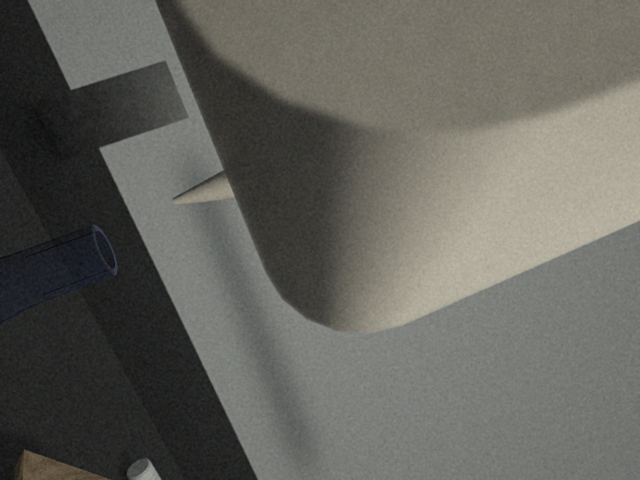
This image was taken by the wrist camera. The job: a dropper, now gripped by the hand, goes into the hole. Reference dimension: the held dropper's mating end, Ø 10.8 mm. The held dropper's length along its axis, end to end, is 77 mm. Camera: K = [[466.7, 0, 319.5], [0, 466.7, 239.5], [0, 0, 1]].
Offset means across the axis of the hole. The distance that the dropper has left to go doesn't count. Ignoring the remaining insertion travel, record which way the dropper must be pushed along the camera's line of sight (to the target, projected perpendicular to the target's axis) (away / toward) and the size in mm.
Away, 2.7 mm
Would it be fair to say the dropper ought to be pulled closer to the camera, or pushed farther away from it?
pushed
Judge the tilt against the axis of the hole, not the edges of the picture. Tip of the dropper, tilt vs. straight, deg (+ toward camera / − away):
2.6°
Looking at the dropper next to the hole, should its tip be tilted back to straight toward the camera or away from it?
Its tip should be tilted back away from the camera.
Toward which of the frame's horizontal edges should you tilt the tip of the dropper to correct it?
Toward the bottom edge
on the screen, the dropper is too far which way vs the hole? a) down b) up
b
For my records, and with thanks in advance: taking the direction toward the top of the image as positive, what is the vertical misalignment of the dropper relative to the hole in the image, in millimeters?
+6.5 mm
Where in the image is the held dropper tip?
[173, 201]
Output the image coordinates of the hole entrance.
[105, 249]
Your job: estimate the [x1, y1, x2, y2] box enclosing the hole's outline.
[95, 230, 115, 268]
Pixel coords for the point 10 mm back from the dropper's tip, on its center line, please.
[205, 191]
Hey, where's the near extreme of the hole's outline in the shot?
[100, 251]
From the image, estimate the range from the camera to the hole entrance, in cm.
15.7 cm
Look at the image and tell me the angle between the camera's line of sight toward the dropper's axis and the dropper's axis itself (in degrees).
87.0
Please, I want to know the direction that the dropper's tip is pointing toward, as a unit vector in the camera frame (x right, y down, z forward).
[-0.92, 0.33, -0.21]
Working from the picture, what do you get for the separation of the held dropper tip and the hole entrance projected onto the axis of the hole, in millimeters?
24.4
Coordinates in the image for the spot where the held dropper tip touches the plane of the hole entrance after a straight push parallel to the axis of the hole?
[94, 230]
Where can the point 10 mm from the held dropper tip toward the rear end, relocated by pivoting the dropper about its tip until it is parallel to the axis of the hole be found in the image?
[204, 190]
